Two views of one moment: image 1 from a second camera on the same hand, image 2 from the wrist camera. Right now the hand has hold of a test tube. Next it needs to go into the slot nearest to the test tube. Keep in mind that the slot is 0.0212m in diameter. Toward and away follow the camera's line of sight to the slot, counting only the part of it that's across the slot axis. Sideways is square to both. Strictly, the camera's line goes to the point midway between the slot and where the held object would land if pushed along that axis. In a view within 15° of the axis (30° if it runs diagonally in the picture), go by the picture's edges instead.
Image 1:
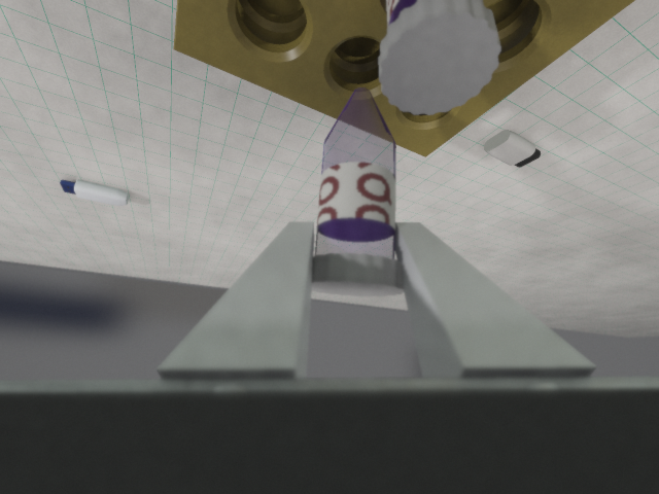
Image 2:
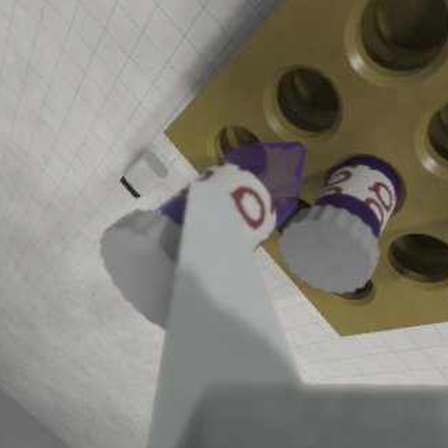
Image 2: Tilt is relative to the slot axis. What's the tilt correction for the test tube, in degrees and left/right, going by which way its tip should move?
6° left
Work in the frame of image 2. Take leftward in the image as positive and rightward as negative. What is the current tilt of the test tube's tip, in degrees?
-6°
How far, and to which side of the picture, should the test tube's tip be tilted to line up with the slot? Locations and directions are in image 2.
6° to the left
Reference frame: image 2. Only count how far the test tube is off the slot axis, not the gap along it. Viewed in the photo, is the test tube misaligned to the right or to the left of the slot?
Right
